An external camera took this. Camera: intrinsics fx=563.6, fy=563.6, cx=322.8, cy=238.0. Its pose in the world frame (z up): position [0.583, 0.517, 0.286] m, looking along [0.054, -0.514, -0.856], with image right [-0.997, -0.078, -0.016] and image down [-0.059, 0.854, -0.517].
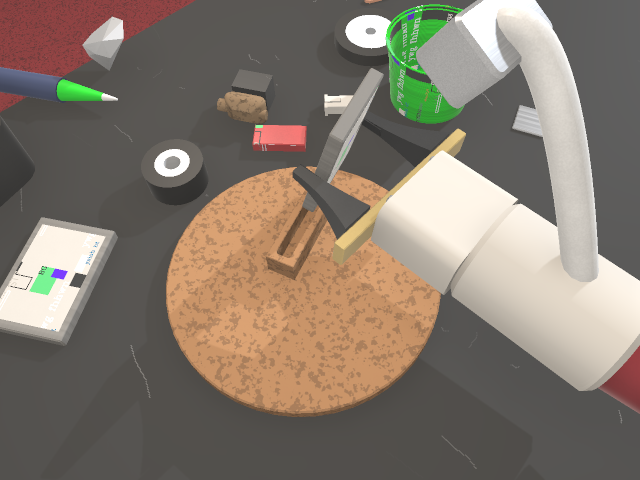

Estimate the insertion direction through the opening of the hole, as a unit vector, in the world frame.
[0.00, 0.00, -1.00]
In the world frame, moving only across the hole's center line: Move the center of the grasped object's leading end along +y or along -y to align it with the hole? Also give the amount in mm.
+y, 27.4 mm
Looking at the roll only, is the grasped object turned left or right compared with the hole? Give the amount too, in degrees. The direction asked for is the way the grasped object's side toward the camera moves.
left, 1°
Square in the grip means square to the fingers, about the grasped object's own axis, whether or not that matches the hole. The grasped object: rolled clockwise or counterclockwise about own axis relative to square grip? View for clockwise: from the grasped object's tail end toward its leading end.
counterclockwise
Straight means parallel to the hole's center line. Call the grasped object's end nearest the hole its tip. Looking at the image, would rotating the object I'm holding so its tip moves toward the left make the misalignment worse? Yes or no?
Yes
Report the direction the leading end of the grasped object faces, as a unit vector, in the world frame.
[0.23, -0.09, -0.97]
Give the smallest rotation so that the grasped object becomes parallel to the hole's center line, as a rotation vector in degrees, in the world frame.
[5, 13, 0]
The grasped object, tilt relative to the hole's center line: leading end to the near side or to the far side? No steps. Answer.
far side
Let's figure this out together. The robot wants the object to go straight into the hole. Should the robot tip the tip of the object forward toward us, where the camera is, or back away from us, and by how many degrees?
Forward toward us, 7 degrees.
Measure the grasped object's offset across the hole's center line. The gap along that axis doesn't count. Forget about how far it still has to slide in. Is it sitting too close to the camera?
No
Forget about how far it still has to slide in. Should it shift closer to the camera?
Yes
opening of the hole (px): (302, 220)
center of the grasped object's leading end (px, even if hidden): (325, 179)
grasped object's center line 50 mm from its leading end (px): (347, 128)
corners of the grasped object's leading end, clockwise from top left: (338, 148), (346, 153), (312, 211), (303, 206)
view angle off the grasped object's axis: 33°
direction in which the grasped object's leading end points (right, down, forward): [-0.21, 0.41, 0.89]
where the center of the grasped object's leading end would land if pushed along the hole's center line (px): (325, 182)
